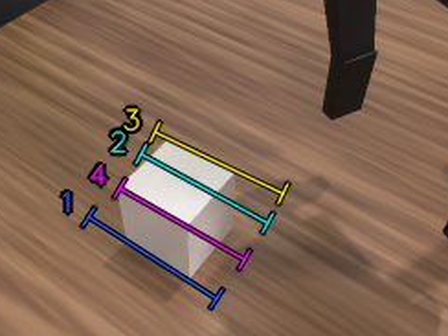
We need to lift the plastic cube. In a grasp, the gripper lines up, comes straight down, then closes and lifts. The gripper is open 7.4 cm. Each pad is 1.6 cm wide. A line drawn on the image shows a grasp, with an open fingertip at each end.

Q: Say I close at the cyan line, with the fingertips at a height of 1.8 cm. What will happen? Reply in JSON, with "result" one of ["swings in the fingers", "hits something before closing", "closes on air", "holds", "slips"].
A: {"result": "holds"}
